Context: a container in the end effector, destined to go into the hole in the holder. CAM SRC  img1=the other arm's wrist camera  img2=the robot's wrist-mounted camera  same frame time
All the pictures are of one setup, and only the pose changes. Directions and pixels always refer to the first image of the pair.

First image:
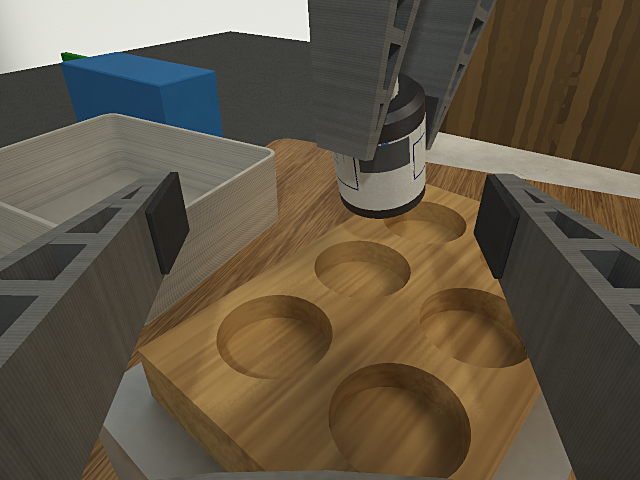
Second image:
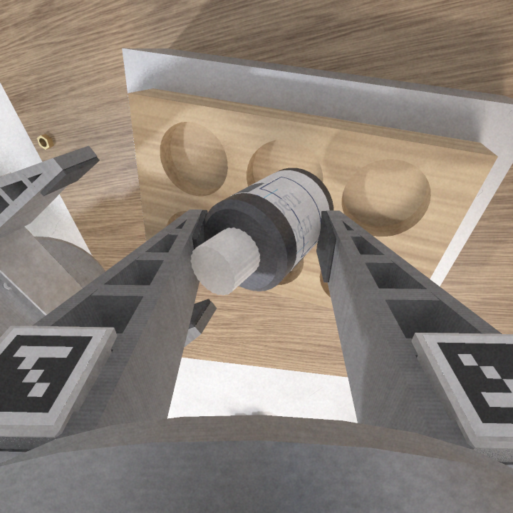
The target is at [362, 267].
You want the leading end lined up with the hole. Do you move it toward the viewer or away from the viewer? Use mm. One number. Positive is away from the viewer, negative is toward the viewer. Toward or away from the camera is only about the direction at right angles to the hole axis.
-9.9
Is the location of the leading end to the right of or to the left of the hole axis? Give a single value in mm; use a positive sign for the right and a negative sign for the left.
5.1
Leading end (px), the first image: [382, 193]

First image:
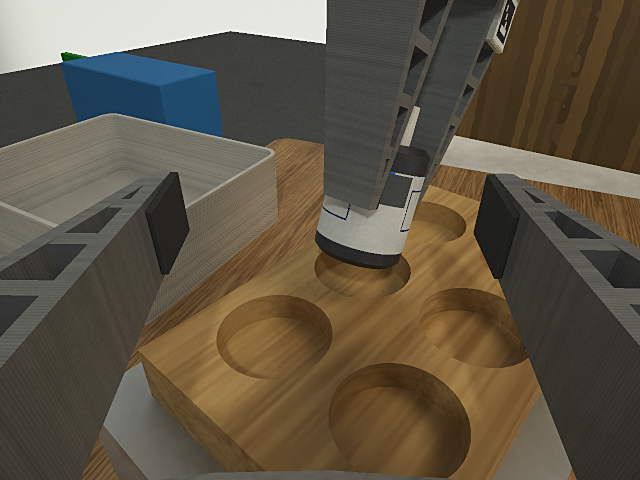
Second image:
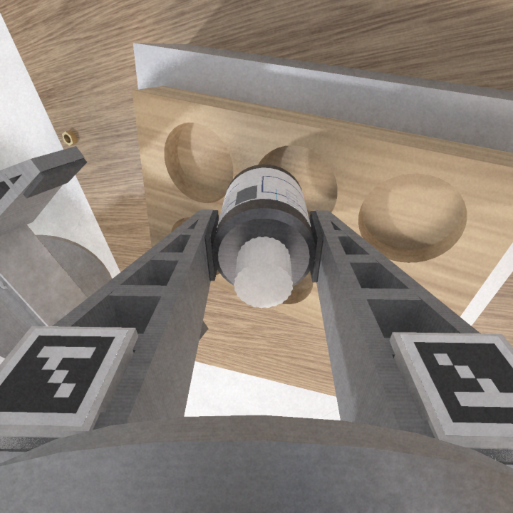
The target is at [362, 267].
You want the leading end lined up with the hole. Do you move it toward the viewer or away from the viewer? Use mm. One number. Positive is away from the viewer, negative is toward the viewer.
7.7
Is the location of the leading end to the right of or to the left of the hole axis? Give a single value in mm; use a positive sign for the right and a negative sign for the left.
-2.8
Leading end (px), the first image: [355, 254]

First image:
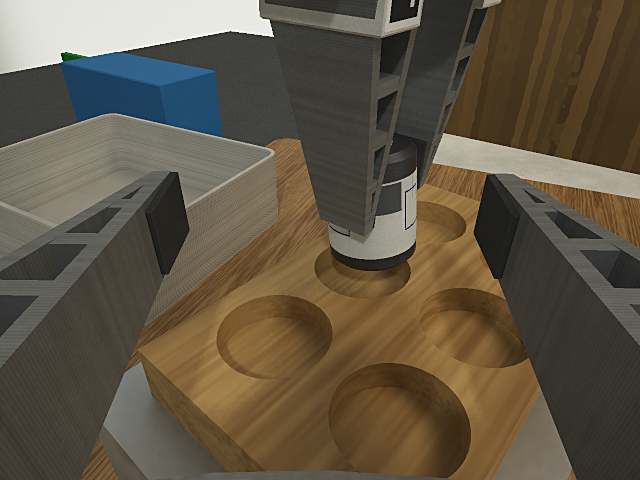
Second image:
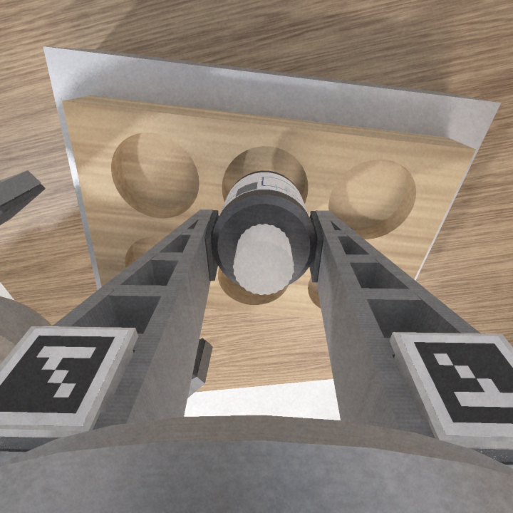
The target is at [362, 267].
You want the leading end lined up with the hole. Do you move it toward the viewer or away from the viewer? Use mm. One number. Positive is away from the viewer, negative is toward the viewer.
1.9
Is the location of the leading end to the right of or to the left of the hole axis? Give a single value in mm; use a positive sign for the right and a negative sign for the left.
3.3
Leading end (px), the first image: [372, 250]

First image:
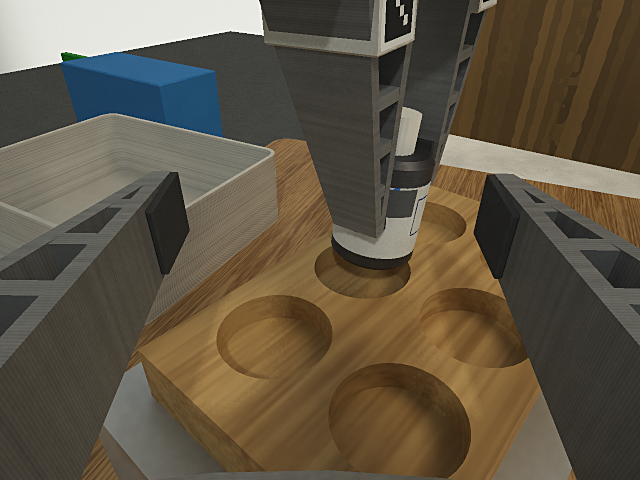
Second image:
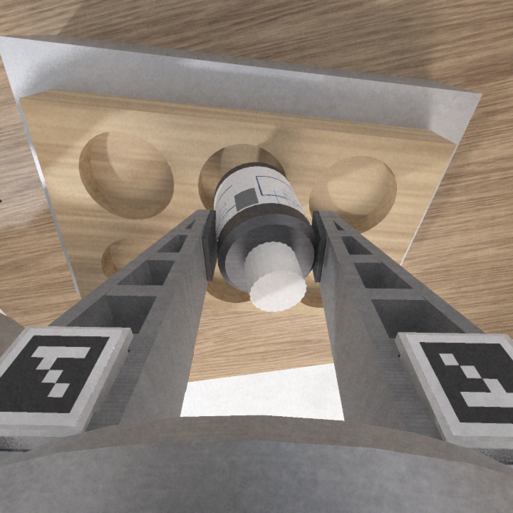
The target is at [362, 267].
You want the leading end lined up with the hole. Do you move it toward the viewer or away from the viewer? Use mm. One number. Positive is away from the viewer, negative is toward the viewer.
-2.9
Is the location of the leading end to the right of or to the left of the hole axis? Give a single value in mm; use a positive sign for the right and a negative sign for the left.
2.6
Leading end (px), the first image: [370, 250]

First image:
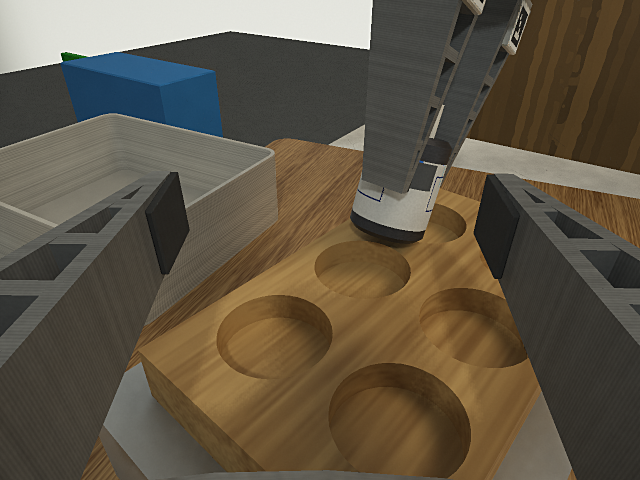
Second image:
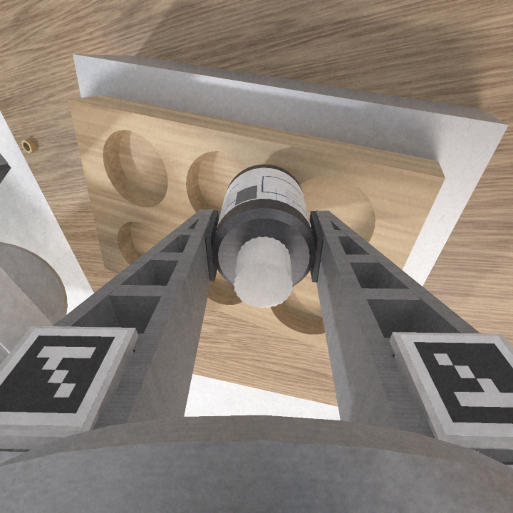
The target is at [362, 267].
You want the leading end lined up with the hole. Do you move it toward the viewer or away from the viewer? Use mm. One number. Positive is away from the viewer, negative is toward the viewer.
-19.2
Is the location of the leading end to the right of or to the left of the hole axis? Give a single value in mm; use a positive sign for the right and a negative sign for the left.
7.4
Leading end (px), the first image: [384, 231]
